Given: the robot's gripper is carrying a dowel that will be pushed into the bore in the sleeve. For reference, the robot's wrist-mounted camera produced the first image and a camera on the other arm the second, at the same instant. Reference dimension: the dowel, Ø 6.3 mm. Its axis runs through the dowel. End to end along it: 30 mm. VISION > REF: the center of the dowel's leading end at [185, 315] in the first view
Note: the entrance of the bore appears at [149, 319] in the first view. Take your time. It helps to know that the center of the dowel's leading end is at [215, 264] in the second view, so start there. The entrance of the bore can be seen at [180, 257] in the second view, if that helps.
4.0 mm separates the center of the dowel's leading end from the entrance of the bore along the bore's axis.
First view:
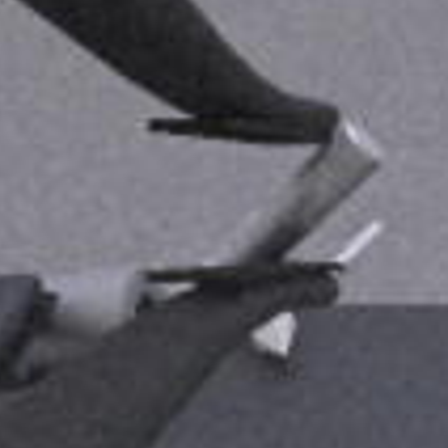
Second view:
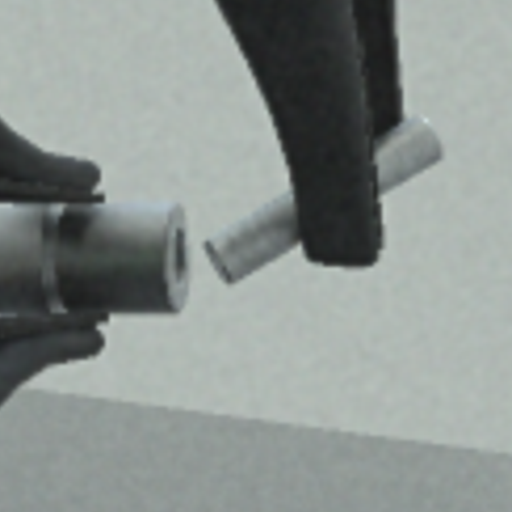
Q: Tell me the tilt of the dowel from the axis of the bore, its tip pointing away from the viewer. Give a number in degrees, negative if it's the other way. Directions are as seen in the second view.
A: -20
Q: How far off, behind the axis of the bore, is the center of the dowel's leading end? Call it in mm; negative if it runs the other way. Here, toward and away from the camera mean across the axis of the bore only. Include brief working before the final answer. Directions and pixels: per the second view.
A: The second view: tip at [215, 264], bore at [180, 257]
The first view: tip at [185, 315], bore at [149, 319]
Let g be the gap along the axis, d the offset away from the second view's camera, and s the offset downward in the second view
s ≈ 0.9 mm
In the second view it looks 4.1 mm out along the axis: 0.98 g + 0.2 d = 4.1
In the first view it looks 0.0 mm across the axis (down is positive): -0.58 d + 0.81 s = 0.0
Solving: g = 3.9 mm, d = 1.3 mm
So: 1.3
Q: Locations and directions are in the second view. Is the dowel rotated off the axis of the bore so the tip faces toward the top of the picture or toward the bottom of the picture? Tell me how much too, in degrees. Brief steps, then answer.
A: Tip at [215, 264]
30 mm back along its center line: [427, 138]
If it were straight, that would be at [474, 259]
The difference has a component of 124.8 px toward the top of the picture
At about 8.59 px/mm, that's 124.8 / 8.59 = 14.5 mm
Its rear end leans asin(14.5 / 30) = 29° that way, so its tip points toward the bottom of the picture
So: Down, 29°
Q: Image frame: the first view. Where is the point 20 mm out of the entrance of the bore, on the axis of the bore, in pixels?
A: [309, 300]
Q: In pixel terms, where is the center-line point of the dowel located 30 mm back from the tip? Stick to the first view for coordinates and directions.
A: [364, 143]
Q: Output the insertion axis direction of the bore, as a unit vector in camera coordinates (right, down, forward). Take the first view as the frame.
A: [-0.95, 0.14, 0.26]
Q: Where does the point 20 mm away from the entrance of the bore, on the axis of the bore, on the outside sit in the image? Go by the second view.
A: [350, 253]
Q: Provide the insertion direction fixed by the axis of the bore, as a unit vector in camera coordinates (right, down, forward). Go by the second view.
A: [-0.98, 0.02, 0.20]
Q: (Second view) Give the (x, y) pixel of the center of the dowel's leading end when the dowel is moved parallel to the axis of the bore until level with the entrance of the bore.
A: [182, 264]
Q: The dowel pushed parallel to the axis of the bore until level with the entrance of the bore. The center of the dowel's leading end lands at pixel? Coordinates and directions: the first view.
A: [154, 319]
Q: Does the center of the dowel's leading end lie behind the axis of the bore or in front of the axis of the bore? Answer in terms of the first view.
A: Behind
